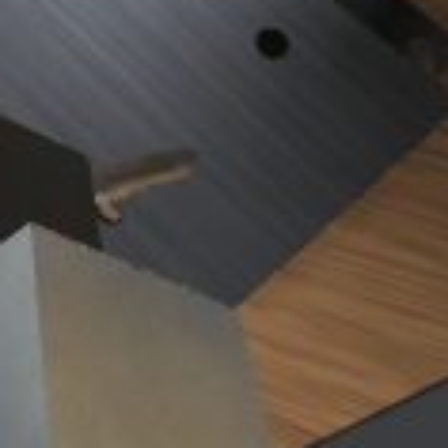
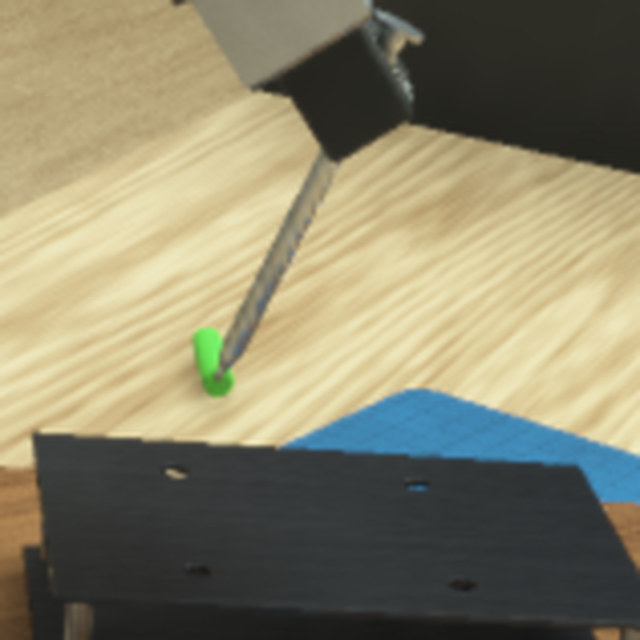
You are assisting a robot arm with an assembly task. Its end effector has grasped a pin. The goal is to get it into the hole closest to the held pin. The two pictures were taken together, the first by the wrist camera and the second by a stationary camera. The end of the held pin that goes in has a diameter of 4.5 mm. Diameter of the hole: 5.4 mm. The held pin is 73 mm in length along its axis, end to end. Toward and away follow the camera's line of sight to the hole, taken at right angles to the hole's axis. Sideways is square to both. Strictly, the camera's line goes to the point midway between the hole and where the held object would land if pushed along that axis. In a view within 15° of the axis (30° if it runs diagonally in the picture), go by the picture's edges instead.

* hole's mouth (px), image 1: (271, 44)
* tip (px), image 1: (199, 153)
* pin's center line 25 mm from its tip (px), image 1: (107, 183)
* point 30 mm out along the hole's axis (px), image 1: (234, 114)
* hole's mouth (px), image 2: (199, 570)
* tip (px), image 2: (216, 381)
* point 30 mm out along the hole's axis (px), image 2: (215, 420)
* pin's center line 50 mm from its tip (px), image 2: (338, 141)
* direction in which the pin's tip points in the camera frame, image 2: [-0.46, 0.82, 0.34]
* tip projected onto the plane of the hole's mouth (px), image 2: (197, 557)
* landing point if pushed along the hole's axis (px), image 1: (248, 65)
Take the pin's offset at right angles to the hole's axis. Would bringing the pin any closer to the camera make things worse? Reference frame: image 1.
No
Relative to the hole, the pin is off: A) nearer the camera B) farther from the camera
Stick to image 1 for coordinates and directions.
B
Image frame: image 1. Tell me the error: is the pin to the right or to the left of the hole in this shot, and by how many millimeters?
To the left, 1.7 millimeters
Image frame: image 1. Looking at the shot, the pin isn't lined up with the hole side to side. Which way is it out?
Left
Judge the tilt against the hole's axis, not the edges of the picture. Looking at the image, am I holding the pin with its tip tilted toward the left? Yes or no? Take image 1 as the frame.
No
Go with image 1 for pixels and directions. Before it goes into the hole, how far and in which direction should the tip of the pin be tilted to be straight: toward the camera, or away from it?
5.9° toward the camera
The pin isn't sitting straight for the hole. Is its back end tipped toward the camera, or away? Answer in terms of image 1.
Toward
